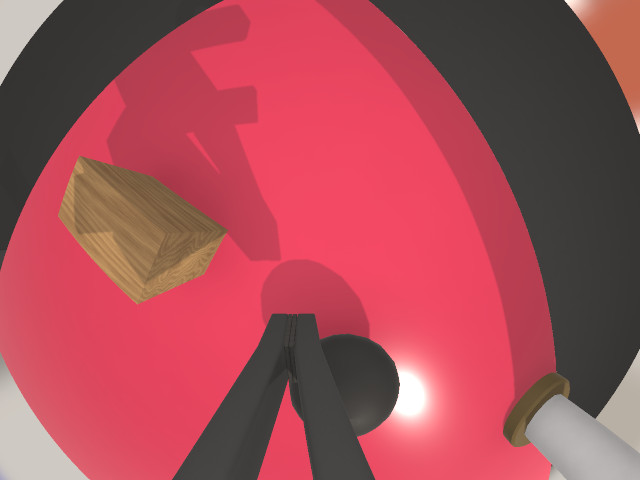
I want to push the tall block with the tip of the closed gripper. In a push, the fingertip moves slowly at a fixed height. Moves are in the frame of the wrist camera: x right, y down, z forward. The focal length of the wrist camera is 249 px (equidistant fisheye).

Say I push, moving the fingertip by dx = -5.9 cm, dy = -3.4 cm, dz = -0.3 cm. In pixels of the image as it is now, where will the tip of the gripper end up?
(165, 252)

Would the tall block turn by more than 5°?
No.

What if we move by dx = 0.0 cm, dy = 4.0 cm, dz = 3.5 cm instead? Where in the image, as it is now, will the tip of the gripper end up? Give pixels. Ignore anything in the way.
(302, 371)

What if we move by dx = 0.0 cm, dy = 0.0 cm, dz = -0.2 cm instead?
(294, 333)

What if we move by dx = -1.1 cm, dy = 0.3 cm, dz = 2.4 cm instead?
(278, 321)
